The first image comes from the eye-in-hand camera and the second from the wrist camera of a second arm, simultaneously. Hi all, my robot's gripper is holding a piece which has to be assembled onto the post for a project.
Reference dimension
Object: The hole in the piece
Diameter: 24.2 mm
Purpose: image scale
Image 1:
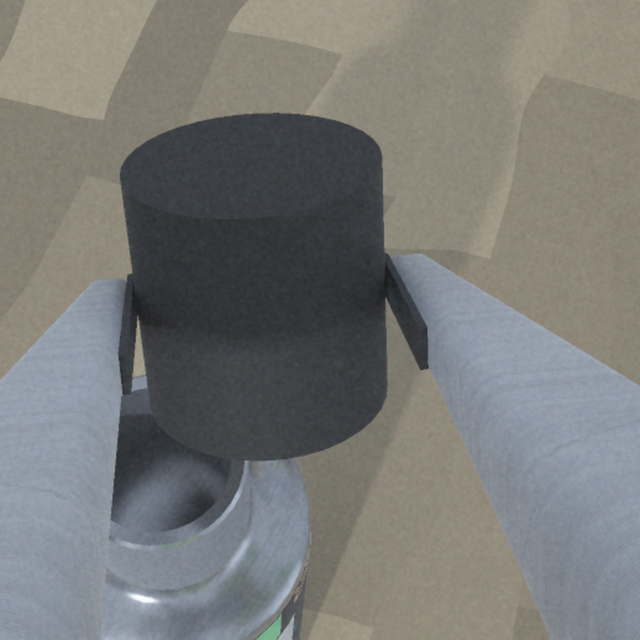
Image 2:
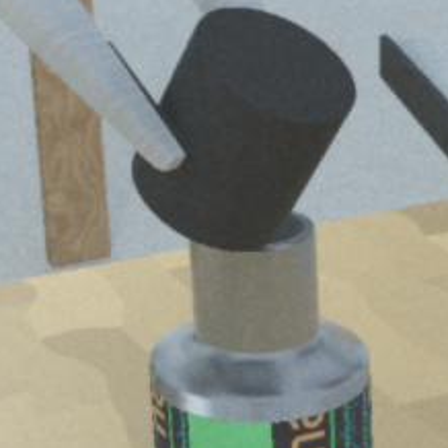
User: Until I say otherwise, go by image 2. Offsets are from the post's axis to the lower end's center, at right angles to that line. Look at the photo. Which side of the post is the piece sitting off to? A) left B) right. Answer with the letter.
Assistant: A
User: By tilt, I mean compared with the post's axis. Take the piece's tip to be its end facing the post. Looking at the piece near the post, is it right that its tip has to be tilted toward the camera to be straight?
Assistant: Yes
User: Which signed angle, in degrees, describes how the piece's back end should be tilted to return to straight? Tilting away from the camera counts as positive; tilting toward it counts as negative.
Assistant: +23°
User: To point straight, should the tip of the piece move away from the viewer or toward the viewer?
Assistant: toward
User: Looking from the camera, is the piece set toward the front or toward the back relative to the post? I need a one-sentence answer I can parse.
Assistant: It is set toward the front.
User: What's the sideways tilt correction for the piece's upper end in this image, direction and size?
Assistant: Left, 25°
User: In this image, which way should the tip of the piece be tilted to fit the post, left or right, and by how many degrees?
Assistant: Right, 25 degrees
